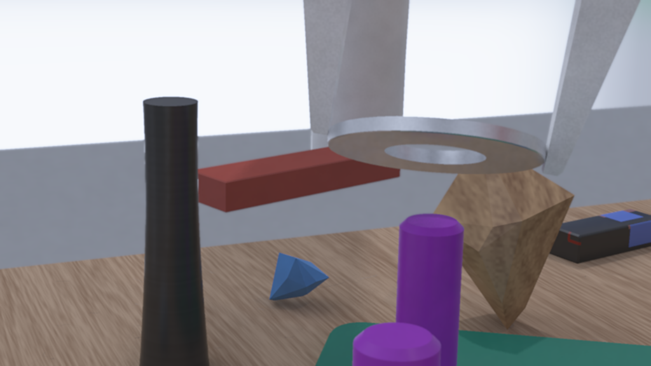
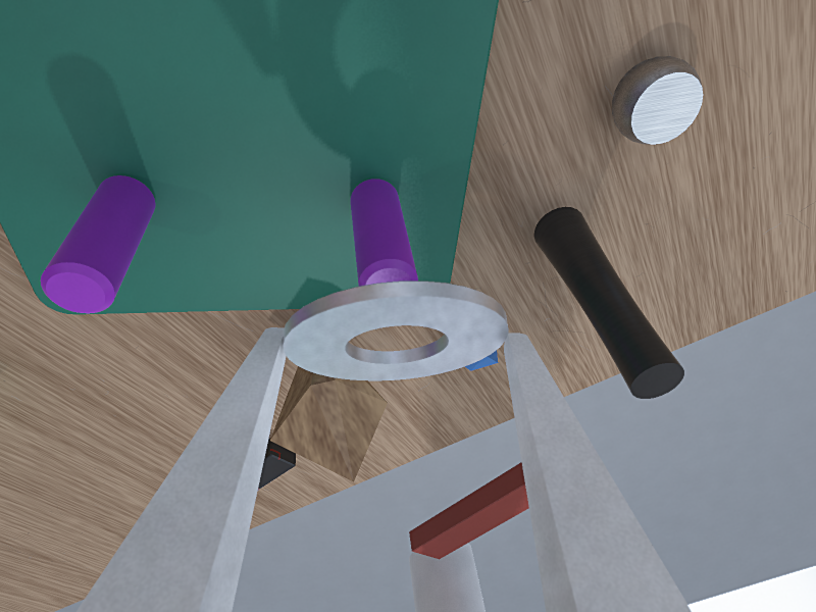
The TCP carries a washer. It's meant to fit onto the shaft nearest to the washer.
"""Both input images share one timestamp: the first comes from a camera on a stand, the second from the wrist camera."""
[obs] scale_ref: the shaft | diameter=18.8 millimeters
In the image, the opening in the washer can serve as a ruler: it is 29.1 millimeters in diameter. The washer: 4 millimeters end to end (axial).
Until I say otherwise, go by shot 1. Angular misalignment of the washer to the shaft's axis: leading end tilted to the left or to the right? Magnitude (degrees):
Left, 2°
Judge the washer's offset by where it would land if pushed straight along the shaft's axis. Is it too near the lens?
No
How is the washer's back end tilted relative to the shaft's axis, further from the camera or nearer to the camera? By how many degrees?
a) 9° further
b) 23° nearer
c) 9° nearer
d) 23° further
d
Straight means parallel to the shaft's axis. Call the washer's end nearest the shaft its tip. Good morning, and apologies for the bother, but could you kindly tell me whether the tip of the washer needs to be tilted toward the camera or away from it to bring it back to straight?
Away
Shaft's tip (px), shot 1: (431, 220)
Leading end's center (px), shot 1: (435, 154)
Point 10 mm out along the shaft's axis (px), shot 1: (433, 187)
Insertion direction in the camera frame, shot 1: [-0.02, 0.97, 0.25]
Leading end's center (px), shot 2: (396, 332)
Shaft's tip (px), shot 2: (389, 287)
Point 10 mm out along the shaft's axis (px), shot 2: (392, 308)
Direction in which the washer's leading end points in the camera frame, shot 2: [-0.08, -0.90, 0.43]
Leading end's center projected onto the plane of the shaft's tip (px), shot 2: (388, 289)
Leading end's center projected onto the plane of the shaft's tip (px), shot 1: (432, 219)
